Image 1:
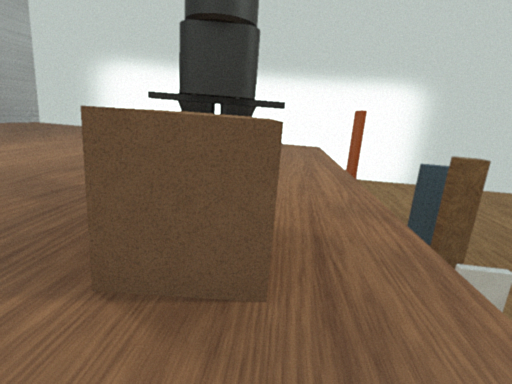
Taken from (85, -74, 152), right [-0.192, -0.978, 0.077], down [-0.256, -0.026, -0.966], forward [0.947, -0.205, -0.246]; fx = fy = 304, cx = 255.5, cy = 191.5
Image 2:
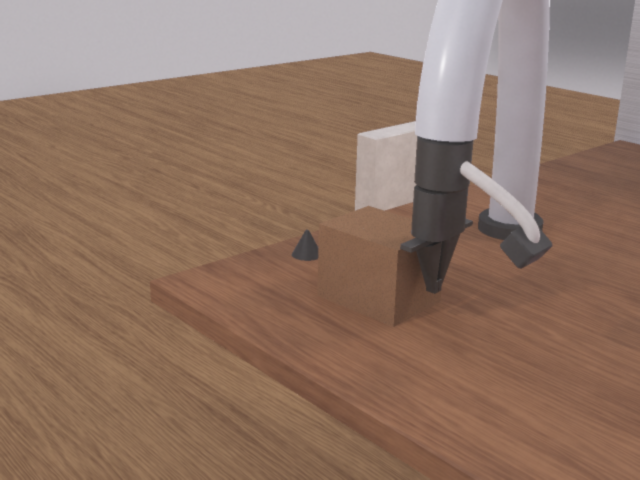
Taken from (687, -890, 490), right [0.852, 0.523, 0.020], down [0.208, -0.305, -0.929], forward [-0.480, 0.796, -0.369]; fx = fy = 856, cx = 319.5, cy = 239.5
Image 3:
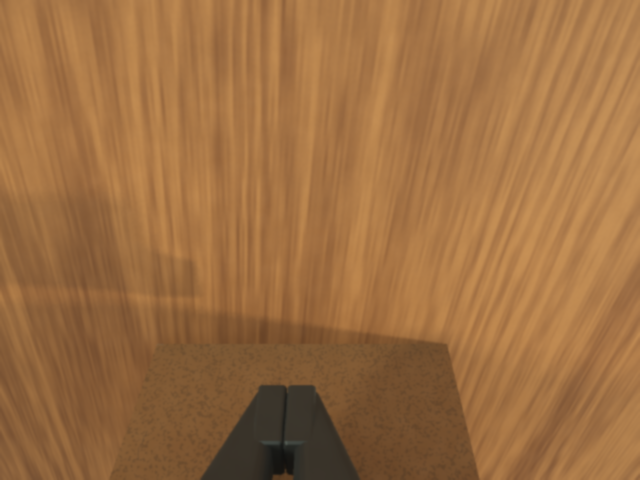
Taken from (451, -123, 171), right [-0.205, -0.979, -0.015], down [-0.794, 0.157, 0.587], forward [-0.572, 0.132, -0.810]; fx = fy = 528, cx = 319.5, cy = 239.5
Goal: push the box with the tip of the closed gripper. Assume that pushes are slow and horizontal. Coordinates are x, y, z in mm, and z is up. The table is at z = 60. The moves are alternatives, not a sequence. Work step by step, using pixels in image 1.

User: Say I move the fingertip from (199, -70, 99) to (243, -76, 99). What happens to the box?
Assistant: Center of mass: (201, 185)
Path: (179, 247) to (195, 212)
Looking along the push, its line passes 1 mm right of the center of mass.
That leaves almost no lever to turn it.
Answer: It slides along with almost no turn.

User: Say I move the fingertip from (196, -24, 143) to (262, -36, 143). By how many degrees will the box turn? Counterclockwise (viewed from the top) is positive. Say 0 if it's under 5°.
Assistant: Center of mass: (201, 185)
Path: (30, 127) to (120, 122)
Looking along the push, its line passes 40 mm left of the center of mass.
Pushing on the left turns it clockwise.
Answer: -16

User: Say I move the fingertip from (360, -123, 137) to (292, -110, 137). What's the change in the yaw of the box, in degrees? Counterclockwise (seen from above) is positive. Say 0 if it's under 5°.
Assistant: Center of mass: (201, 185)
Path: (248, 131) to (246, 136)
Looking along the push, its line passes 27 mm left of the center of mass.
Pushing on the left turns it clockwise.
Answer: -13
